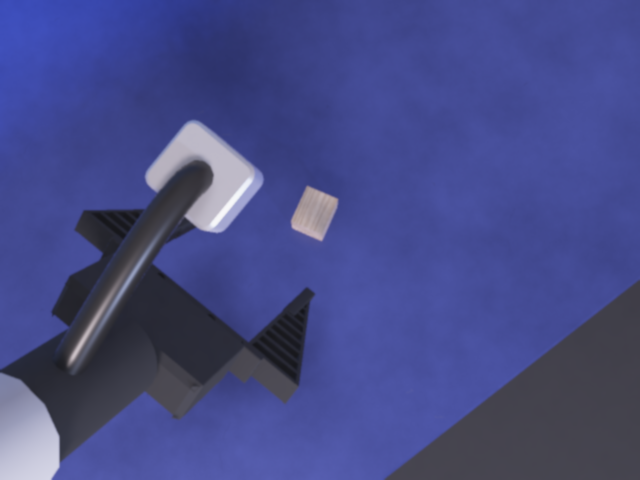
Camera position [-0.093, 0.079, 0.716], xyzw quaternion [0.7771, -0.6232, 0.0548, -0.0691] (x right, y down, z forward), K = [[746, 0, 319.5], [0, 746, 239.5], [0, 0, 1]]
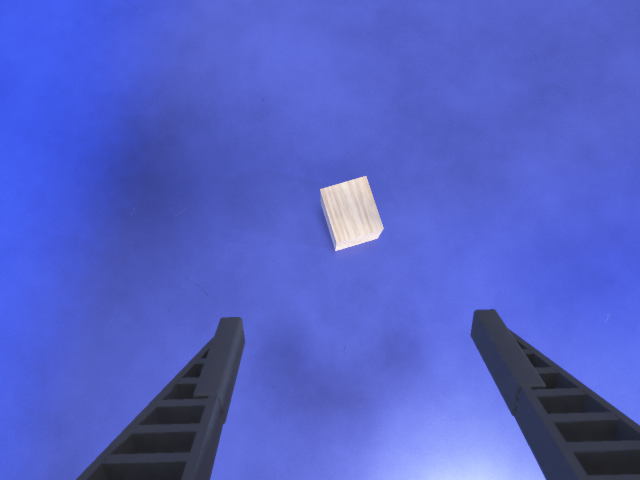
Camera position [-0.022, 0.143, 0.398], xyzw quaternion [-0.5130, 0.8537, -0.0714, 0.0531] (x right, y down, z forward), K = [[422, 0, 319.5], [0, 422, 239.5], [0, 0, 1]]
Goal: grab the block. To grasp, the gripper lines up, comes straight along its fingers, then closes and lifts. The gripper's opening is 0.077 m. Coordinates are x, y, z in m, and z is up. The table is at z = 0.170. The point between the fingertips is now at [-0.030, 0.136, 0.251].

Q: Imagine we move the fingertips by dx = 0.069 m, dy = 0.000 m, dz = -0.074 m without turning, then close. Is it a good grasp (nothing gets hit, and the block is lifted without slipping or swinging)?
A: No.
